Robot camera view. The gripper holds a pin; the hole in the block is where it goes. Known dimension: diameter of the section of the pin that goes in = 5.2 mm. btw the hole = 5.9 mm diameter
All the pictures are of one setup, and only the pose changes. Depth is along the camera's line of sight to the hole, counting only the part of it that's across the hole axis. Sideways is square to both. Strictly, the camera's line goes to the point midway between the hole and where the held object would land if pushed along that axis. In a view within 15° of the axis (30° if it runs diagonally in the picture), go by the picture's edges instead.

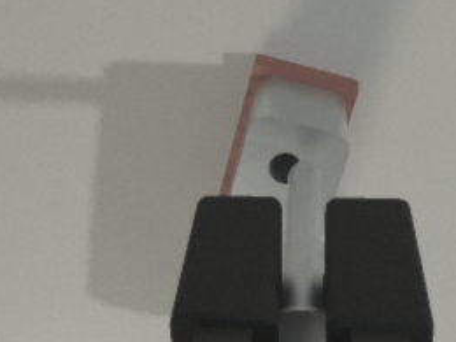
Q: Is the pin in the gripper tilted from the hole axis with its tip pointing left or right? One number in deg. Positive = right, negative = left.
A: +0.2
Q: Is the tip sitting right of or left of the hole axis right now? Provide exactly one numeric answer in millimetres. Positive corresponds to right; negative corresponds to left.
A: +3
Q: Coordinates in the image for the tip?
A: [305, 159]
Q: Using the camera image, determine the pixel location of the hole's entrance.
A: [285, 168]
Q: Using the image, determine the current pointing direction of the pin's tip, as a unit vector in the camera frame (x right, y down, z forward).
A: [-0.02, -0.50, 0.87]

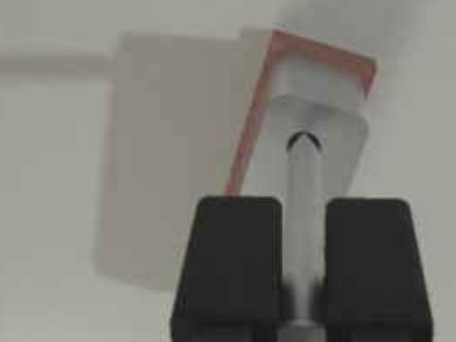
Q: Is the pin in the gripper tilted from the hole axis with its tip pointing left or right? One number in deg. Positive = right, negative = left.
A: -0.1
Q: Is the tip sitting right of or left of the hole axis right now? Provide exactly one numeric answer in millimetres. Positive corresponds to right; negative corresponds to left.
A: 0
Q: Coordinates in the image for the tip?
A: [304, 135]
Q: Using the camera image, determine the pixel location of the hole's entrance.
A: [303, 147]
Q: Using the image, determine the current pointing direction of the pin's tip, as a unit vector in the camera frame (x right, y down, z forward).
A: [-0.02, -0.58, 0.81]

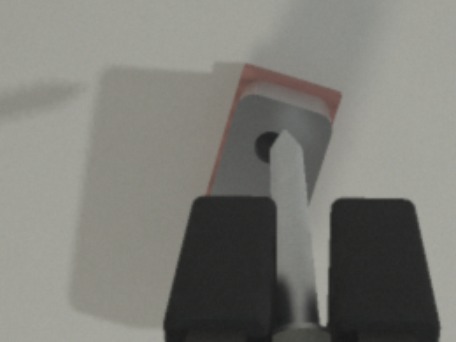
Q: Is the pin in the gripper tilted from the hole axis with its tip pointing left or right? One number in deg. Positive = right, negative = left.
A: -2.4
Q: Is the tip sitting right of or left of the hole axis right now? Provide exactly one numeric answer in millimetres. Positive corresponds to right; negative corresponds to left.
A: +3
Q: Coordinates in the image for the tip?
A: [284, 131]
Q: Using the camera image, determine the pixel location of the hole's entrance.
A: [270, 147]
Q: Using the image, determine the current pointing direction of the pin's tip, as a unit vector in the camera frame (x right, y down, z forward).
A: [-0.07, -0.60, 0.80]

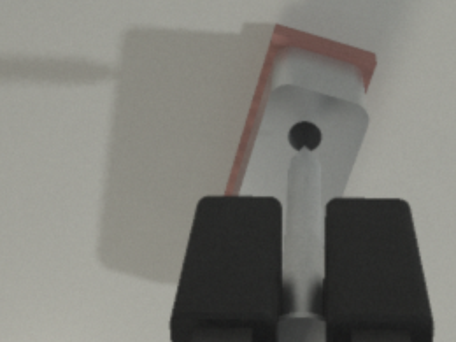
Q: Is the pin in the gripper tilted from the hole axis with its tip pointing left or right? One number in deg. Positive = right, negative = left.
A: 0.0
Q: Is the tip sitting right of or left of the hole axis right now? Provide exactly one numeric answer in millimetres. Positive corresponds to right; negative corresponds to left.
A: 0
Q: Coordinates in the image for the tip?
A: [304, 148]
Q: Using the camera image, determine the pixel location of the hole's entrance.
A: [304, 136]
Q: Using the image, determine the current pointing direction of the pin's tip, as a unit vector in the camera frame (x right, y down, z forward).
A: [-0.02, -0.54, 0.84]

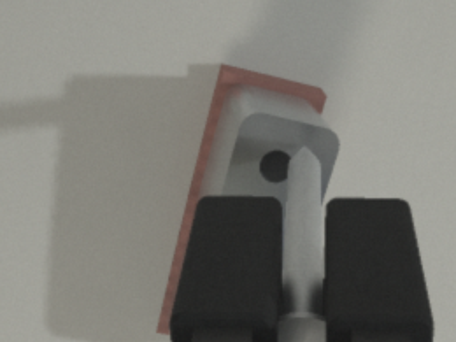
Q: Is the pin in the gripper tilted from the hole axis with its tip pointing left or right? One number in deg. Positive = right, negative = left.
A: +13.0
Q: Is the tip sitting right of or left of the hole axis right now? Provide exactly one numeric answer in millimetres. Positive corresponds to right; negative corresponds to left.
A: +6
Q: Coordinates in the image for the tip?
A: [304, 148]
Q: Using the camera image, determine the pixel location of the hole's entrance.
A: [276, 166]
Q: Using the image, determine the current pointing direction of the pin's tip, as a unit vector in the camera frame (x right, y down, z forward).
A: [-0.02, -0.54, 0.84]

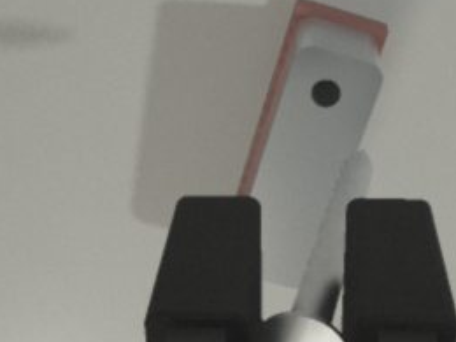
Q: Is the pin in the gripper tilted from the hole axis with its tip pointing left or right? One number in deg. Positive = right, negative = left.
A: +9.8
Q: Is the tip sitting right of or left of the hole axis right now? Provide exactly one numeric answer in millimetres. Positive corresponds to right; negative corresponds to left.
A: +6
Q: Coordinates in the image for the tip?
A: [363, 150]
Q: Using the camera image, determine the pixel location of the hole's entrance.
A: [325, 93]
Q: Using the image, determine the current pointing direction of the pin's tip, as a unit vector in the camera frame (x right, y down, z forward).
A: [0.15, -0.53, 0.83]

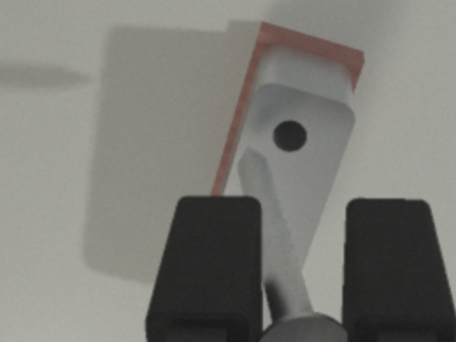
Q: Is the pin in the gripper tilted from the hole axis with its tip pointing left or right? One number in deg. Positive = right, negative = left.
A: -9.3
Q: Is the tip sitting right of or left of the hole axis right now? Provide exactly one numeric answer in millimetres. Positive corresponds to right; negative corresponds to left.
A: -7
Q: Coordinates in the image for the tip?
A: [248, 148]
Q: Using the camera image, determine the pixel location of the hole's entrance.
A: [289, 136]
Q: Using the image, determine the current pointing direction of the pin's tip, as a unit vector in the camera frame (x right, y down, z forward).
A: [-0.18, -0.54, 0.82]

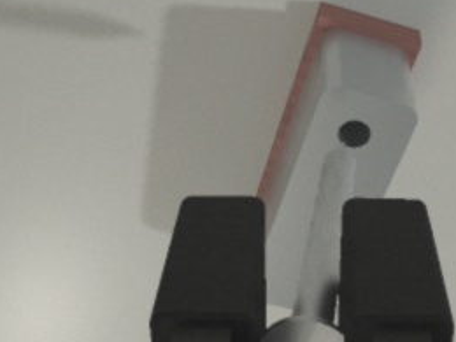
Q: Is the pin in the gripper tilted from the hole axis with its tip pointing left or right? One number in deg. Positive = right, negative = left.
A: +4.8
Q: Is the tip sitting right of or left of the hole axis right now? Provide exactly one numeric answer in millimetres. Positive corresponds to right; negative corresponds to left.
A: -2
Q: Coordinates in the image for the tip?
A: [342, 144]
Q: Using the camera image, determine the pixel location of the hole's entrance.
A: [354, 134]
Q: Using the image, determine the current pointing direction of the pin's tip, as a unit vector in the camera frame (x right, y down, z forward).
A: [0.08, -0.55, 0.83]
